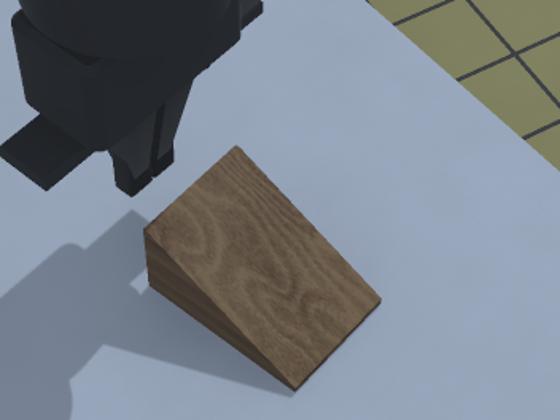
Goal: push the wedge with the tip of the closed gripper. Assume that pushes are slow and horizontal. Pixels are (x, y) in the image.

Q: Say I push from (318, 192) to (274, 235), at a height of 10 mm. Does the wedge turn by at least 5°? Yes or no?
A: No
